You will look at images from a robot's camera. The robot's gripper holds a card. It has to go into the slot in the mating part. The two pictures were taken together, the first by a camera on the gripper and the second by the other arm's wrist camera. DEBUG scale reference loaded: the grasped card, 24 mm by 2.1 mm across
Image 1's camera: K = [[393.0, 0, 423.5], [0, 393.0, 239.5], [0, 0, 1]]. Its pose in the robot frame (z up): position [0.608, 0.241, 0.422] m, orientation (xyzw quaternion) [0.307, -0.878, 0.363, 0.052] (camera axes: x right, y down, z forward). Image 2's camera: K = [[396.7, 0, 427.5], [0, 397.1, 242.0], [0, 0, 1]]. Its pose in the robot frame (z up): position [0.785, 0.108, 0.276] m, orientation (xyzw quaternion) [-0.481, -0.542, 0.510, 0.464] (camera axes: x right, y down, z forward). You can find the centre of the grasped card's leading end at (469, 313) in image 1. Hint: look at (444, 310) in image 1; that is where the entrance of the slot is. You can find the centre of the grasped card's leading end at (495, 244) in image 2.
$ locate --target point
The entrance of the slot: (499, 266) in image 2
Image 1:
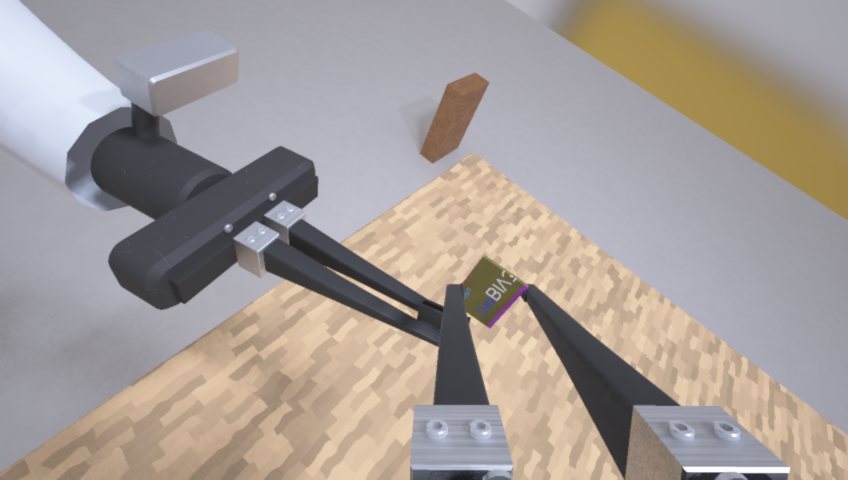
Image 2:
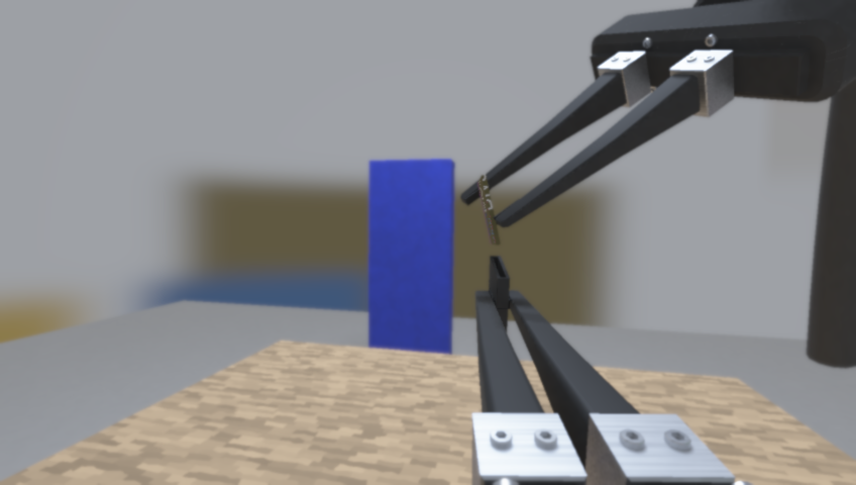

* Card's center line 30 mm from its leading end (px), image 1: (503, 273)
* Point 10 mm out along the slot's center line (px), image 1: (447, 298)
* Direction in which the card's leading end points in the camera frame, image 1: [-0.44, 0.70, 0.56]
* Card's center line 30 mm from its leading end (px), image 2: (482, 182)
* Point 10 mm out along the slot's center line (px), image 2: (499, 245)
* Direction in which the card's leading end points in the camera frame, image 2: [0.21, 0.98, 0.01]
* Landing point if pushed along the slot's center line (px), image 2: (495, 256)
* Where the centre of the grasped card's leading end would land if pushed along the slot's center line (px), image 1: (468, 320)
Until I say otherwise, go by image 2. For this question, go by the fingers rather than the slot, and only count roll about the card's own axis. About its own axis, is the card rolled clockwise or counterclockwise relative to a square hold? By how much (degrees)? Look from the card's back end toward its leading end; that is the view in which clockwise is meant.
Clockwise, 23.3 degrees
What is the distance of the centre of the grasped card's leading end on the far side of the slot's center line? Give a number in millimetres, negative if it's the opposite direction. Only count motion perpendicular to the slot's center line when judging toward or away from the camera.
12.7
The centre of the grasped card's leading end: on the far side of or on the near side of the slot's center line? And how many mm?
Far side, 12.7 mm
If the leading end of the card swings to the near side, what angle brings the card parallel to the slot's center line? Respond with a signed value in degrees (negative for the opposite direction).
-15.8
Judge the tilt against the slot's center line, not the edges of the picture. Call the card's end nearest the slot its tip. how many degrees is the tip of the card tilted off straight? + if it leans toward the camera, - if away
+15.8°
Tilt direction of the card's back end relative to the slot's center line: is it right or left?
Left
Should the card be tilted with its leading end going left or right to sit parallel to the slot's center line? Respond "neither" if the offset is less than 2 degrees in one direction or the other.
Left
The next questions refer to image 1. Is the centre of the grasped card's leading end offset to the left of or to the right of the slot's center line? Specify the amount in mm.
Right, 12.6 mm
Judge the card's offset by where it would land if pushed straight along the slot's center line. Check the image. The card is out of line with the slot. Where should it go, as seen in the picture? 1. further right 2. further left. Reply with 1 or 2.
2
